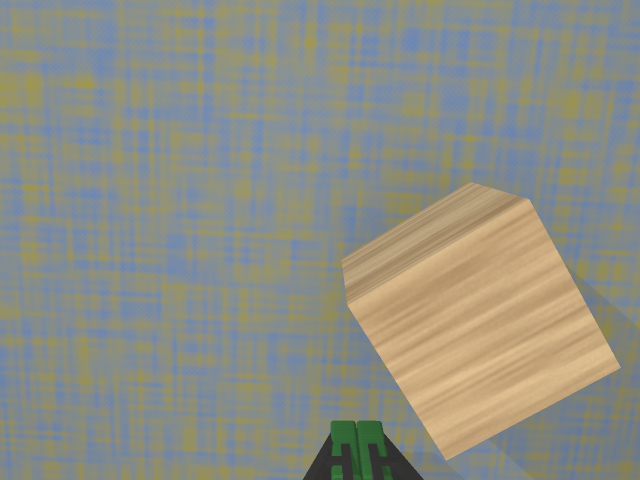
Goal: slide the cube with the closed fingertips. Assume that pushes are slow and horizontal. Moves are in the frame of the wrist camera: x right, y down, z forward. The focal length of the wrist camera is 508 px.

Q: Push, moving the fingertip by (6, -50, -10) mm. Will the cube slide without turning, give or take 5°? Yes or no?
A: No

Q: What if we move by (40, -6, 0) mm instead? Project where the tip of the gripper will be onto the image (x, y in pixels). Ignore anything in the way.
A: (487, 412)

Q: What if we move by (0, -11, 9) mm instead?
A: (353, 386)

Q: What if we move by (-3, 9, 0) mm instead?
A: (344, 460)
